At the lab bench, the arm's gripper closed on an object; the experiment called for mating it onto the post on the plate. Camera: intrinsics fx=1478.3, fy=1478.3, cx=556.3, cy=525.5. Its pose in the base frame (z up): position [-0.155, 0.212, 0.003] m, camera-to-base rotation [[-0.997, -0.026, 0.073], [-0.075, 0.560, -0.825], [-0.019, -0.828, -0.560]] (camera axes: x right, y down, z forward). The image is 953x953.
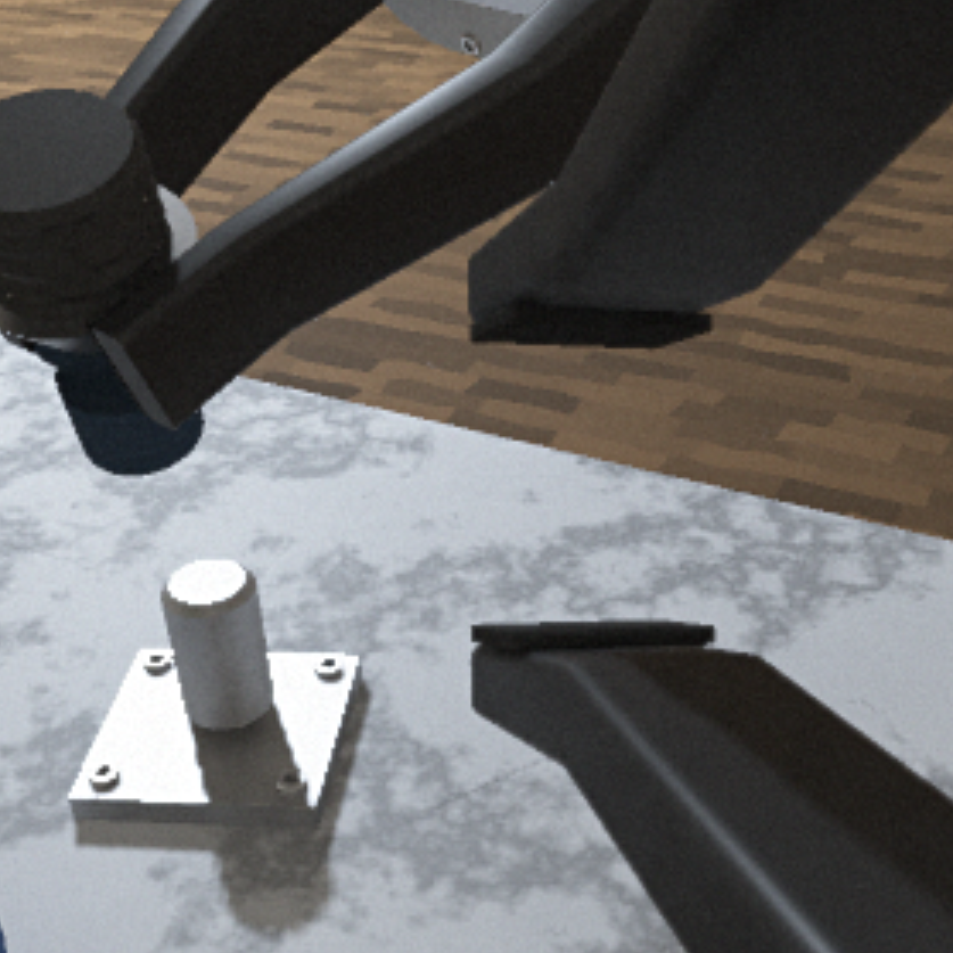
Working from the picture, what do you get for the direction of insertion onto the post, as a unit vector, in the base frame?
[0.00, 0.00, -1.00]

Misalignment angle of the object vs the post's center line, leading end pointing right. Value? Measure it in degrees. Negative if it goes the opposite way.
6

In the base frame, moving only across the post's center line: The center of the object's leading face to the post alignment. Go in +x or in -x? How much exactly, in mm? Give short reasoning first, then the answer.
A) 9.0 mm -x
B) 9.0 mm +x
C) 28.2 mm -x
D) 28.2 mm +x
Move right ≈ 6.1 mm, along [-0.93, -0.38, 0.00]
Move away from the camera ≈ -8.8 mm, along [0.38, -0.93, 0.00]
x: 6.1 × -0.93 + -8.8 × 0.38 = -9.0 mm
Answer: A

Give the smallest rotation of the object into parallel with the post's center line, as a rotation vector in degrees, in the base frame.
[19, 1, 0]

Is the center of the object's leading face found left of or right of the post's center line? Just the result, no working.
left

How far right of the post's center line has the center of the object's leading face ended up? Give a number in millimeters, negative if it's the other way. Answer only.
-6.1

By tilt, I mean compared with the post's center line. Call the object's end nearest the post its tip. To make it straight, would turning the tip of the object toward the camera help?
Yes

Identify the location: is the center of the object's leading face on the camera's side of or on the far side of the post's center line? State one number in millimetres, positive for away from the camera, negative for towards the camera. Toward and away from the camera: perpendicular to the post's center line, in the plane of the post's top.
8.8

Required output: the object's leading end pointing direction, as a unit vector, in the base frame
[0.02, -0.33, -0.94]
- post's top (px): [207, 580]
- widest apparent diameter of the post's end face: 76 px
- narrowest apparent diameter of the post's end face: 42 px
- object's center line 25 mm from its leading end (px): [107, 335]
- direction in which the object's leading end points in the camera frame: [0.02, 0.60, 0.80]
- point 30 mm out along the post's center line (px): [181, 446]
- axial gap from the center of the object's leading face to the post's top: 29.9 mm
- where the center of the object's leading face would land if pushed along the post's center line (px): [170, 561]
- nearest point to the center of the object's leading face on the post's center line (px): [181, 447]
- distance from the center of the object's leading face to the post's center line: 10.7 mm
